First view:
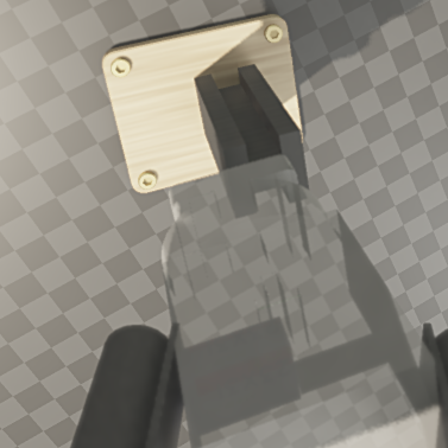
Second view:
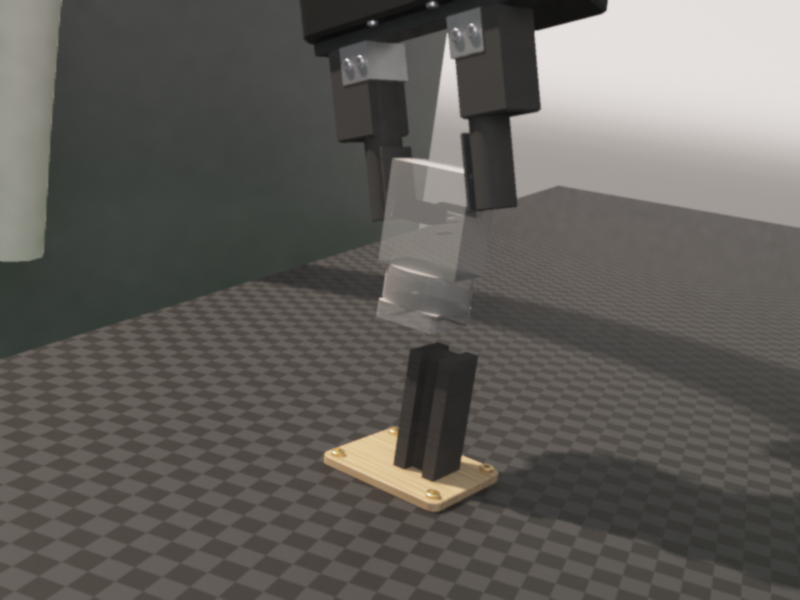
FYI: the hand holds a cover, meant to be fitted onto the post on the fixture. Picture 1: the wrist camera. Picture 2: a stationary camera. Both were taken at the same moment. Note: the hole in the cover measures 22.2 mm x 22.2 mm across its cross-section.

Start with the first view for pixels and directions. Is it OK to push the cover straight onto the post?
No. Shift the cover 0.0119 m right and 0.0009 m closer to the camera. Then push it straight on.

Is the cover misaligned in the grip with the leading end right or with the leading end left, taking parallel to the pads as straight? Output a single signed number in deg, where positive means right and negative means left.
-16

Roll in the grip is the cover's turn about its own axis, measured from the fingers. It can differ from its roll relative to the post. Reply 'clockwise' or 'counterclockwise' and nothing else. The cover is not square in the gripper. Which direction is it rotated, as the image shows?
counterclockwise

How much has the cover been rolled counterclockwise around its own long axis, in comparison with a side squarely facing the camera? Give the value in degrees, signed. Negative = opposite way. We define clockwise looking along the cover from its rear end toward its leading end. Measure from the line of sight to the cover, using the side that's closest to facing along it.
-7
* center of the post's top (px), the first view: (268, 174)
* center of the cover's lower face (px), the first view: (238, 219)
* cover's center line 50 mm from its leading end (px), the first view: (295, 369)
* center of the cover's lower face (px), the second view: (422, 321)
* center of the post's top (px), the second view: (444, 352)
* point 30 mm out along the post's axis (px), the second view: (454, 286)
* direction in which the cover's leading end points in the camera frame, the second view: [-0.14, 0.96, 0.23]
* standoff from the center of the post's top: 0.0117 m
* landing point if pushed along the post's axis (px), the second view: (419, 346)
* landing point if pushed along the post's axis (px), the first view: (229, 196)
